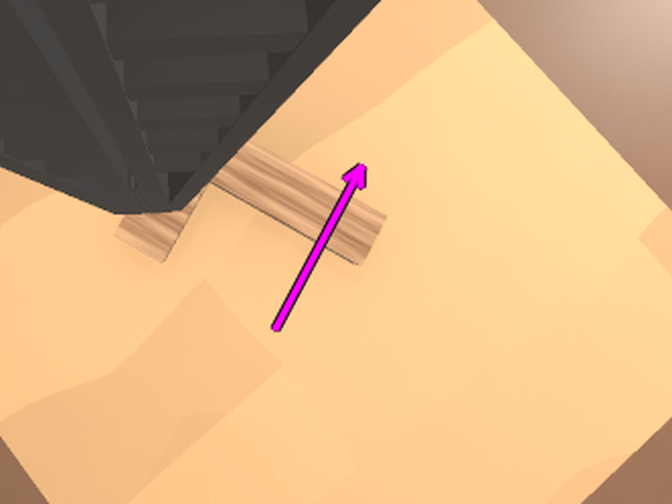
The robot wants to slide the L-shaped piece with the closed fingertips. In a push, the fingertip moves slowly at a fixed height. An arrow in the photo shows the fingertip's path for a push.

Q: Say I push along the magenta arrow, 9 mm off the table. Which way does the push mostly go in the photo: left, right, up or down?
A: up

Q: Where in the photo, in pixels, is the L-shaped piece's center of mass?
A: [239, 192]

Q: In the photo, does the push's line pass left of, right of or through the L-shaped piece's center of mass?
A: Right of it

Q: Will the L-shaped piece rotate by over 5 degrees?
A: Yes
